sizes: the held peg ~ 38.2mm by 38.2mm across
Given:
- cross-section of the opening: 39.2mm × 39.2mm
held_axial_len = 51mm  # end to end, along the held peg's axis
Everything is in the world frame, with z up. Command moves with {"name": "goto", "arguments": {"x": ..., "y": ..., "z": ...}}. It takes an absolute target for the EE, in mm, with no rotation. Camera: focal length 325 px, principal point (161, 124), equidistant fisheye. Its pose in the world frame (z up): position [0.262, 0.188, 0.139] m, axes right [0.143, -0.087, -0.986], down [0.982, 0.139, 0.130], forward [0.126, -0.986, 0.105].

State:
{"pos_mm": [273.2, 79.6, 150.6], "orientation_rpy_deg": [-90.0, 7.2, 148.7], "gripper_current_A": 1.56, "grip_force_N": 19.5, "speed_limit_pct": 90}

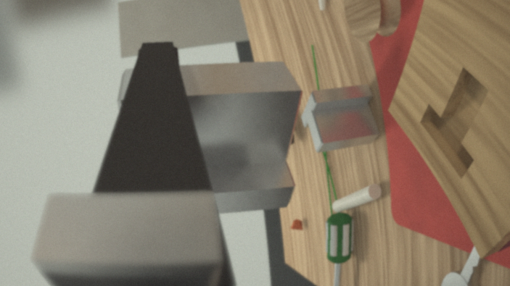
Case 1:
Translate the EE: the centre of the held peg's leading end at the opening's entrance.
{"name": "goto", "arguments": {"x": 281.8, "y": 72.8, "z": 63.2}}
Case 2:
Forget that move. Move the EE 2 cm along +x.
{"name": "goto", "arguments": {"x": 293.2, "y": 79.6, "z": 150.6}}
